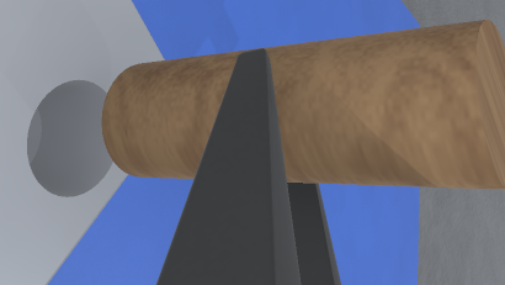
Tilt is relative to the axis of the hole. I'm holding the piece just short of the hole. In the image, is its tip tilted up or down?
Down
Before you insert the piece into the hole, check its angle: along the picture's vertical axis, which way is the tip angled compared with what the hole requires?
Down
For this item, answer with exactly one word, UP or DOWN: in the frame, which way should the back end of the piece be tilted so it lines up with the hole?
DOWN
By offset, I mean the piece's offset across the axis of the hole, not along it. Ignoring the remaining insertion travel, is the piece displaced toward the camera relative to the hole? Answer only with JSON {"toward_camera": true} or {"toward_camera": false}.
{"toward_camera": false}
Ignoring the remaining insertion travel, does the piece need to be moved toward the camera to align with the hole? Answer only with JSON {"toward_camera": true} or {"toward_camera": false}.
{"toward_camera": true}
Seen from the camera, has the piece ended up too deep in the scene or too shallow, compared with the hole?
Too deep
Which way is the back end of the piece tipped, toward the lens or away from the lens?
Toward the lens
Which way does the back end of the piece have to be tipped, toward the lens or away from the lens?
Away from the lens
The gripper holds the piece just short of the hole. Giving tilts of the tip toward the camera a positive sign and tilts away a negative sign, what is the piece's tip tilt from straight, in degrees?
-2°
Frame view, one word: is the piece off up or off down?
up
